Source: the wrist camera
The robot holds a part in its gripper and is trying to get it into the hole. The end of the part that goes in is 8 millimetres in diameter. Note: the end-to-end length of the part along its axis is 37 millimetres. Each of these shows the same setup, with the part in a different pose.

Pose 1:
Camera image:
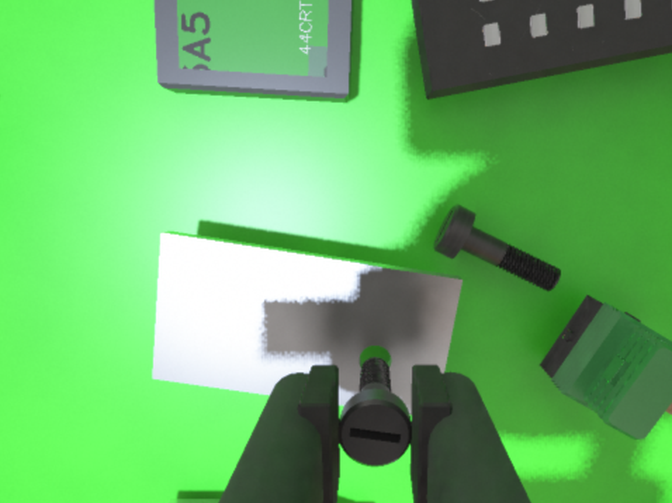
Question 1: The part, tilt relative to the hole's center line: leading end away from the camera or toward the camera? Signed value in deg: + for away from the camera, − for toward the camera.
0
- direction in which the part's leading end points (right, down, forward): [-0.02, -0.24, 0.97]
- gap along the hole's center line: 7.7 mm

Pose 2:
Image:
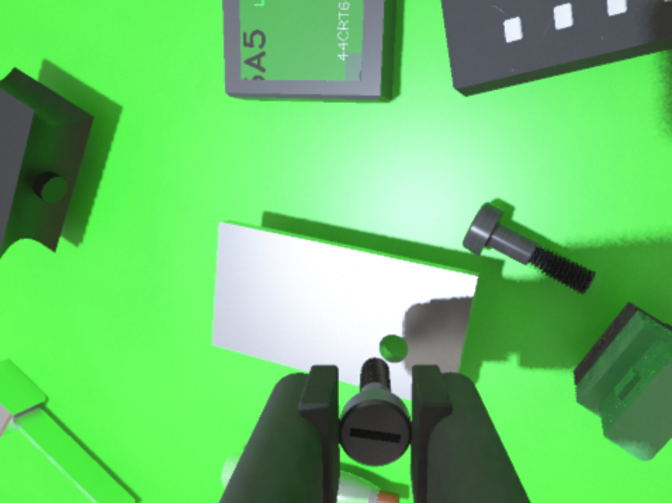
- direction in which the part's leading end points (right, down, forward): [-0.02, -0.24, 0.97]
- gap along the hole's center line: 17.3 mm

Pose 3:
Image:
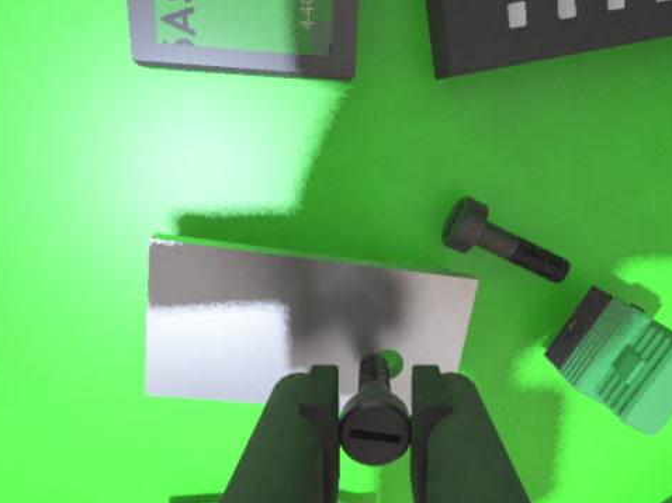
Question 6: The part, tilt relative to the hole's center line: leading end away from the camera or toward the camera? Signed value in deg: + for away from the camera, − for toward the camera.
6
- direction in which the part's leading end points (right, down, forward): [-0.03, -0.27, 0.96]
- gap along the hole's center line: 0.6 mm

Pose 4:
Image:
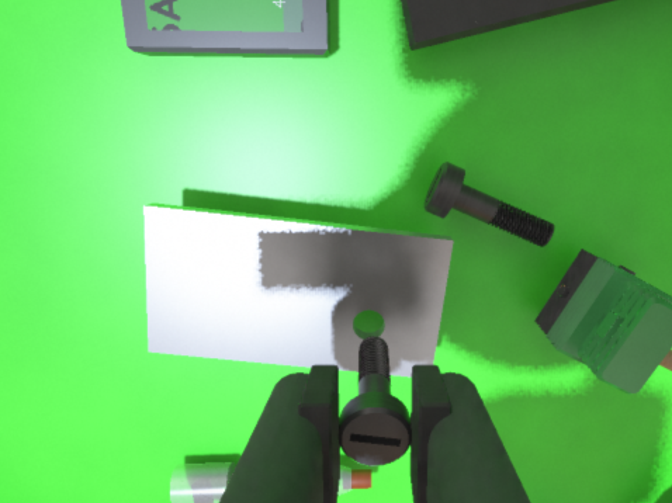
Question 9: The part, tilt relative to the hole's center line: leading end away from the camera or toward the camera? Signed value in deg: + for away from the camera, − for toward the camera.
-6
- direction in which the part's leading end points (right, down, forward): [-0.03, -0.43, 0.90]
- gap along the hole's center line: 11.0 mm

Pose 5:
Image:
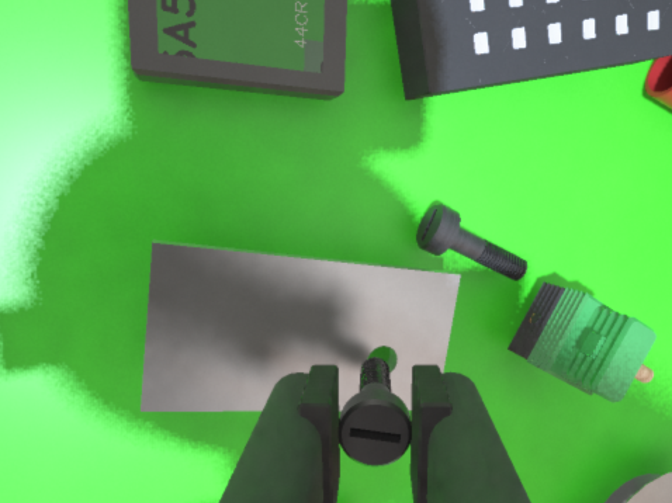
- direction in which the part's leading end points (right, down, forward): [-0.02, -0.24, 0.97]
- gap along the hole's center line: 6.3 mm

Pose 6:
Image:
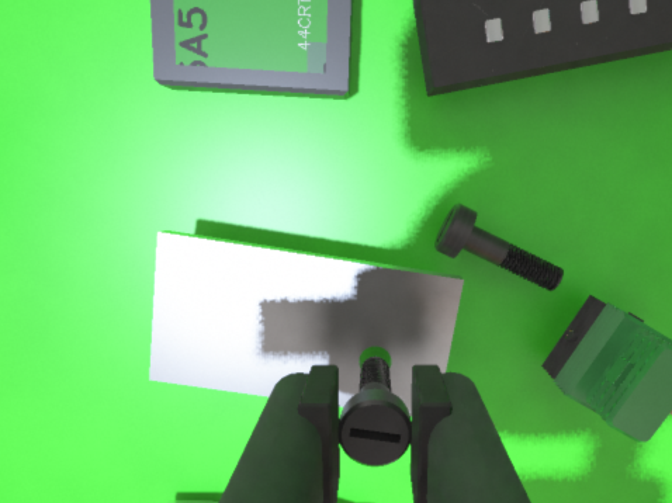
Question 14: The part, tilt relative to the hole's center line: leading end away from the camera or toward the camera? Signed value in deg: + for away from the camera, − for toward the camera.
0
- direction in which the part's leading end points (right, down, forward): [-0.02, -0.24, 0.97]
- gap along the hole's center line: 5.7 mm

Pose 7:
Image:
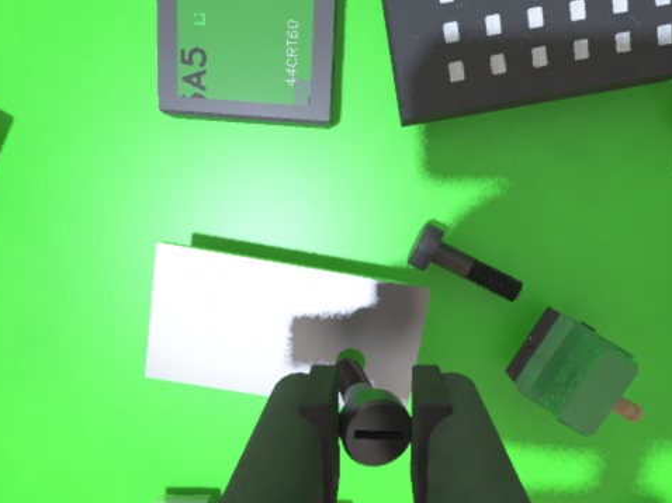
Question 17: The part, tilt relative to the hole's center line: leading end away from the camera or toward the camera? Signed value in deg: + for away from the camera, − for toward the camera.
-1
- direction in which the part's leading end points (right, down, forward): [-0.24, -0.24, 0.94]
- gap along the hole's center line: 21.5 mm

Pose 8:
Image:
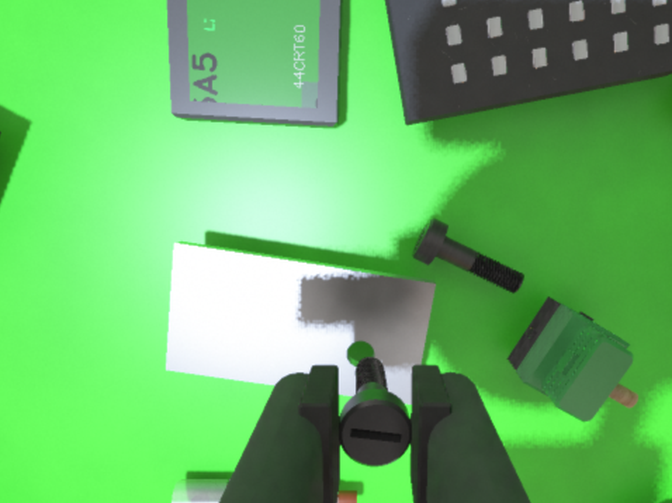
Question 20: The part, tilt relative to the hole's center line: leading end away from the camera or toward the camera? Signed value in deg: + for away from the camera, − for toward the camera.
0
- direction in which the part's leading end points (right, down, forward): [-0.06, -0.24, 0.97]
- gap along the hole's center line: 29.4 mm
